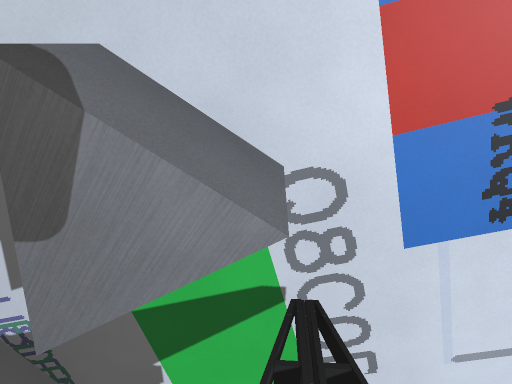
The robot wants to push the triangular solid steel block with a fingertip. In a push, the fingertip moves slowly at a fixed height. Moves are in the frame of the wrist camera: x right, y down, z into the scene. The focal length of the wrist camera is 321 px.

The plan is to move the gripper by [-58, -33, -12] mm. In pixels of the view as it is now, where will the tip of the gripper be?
[122, 213]

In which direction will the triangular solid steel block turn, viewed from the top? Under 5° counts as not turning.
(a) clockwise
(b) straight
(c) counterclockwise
a
